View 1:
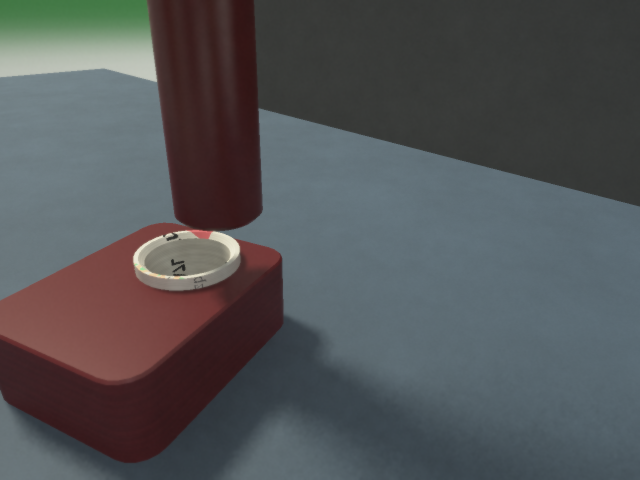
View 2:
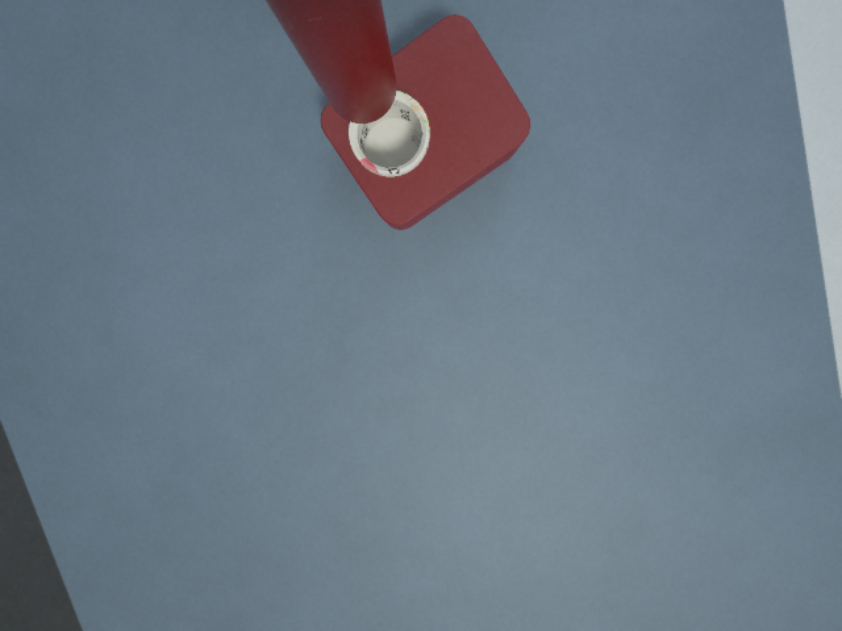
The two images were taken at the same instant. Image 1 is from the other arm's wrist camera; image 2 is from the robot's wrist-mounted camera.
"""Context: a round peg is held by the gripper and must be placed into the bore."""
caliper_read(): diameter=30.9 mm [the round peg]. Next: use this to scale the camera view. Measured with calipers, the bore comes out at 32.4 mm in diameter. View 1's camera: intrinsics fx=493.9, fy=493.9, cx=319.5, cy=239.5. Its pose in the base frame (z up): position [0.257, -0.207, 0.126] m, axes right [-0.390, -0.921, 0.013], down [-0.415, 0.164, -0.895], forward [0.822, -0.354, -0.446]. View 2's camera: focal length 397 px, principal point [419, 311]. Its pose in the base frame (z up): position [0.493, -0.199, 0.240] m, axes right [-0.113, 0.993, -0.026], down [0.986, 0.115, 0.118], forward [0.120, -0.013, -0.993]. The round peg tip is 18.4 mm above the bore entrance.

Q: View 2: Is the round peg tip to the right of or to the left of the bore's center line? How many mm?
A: 5.0 mm left
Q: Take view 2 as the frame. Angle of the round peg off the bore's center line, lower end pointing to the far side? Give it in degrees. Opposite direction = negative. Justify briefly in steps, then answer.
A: If it were straight, the round peg would be seen about 24° from end-on
It's seen about 24° from end-on
Its tail end leans 24 - 24 = 0°
So: 0
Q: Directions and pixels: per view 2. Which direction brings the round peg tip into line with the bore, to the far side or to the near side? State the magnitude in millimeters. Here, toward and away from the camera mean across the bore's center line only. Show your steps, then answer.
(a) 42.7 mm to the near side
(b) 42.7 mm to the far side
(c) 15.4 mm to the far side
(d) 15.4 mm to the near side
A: View 2: lower end at [362, 88], bore at [389, 132]
View 1: lower end at [219, 215], bore at [187, 252]
Let g be the gap along the axis, d the offset away from view 2's camera, and s the offset to the right in view 2
s ≈ -5.0 mm
In view 2 it looks 20.2 mm out along the axis: 0.31 g + 0.95 d + 0.03 s = 20.2
In view 1 it looks 11.7 mm out along the axis: 0.89 g - 0.38 d - 0.25 s = 11.7
Solving: g = 18.3 mm, d = 15.4 mm
So: d
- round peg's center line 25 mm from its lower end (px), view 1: [213, 146]
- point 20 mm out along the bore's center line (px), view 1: [181, 204]
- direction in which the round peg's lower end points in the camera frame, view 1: [-0.01, 0.89, 0.45]
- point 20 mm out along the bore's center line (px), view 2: [384, 117]
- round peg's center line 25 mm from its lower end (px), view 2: [350, 60]
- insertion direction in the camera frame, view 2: [0.03, -0.12, 0.99]
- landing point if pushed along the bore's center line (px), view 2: [368, 105]
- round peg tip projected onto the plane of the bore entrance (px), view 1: [223, 260]
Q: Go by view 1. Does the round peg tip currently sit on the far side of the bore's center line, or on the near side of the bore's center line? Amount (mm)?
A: 9.8 mm to the near side
